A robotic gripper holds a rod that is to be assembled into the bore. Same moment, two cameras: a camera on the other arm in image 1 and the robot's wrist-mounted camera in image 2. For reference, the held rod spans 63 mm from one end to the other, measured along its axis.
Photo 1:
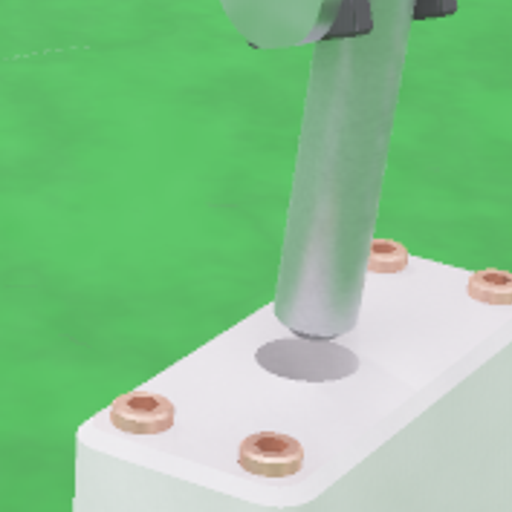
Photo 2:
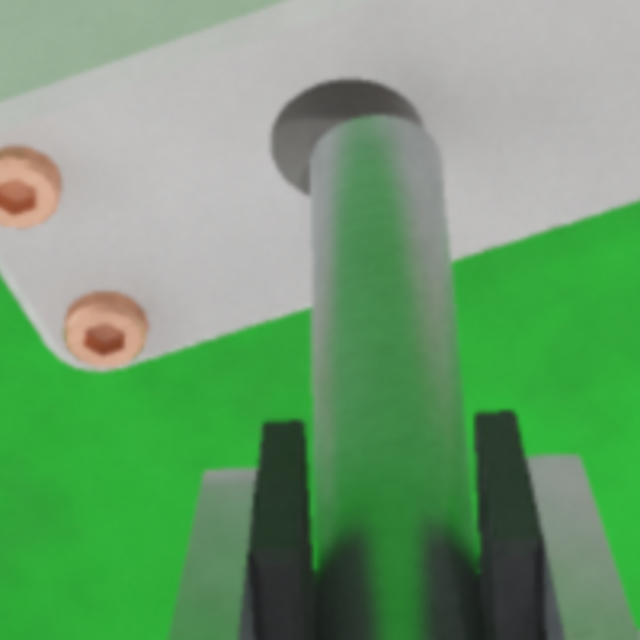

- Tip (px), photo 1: [313, 326]
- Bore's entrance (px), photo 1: [307, 359]
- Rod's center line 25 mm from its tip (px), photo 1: [351, 100]
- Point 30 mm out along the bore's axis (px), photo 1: [332, 72]
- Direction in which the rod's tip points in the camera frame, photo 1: [-0.12, 0.84, 0.53]
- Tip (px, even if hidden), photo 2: [375, 148]
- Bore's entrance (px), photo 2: [347, 142]
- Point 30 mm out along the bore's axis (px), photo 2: [367, 478]
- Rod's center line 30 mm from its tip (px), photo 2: [395, 539]
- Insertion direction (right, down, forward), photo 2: [-0.03, -0.52, 0.85]
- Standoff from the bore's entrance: 2.6 mm
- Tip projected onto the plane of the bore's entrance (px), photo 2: [373, 124]
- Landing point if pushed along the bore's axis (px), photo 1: [311, 350]

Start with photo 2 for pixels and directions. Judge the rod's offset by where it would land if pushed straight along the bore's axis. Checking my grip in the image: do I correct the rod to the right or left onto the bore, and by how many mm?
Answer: Left, 1.8 mm

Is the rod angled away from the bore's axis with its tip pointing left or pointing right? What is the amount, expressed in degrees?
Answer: Right, 1°

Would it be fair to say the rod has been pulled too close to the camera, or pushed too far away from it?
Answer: pulled

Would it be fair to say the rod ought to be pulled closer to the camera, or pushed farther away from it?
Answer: pushed

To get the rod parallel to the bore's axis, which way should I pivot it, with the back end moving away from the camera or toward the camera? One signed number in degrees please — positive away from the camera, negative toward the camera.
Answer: -7

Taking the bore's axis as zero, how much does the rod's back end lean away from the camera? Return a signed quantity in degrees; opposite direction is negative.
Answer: +7

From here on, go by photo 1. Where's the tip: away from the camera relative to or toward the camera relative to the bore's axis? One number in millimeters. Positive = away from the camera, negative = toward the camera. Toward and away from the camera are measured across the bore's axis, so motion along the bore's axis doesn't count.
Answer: +2.2

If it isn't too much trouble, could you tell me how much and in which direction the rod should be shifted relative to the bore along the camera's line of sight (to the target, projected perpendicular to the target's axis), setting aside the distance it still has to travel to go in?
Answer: 2.2 mm toward the camera
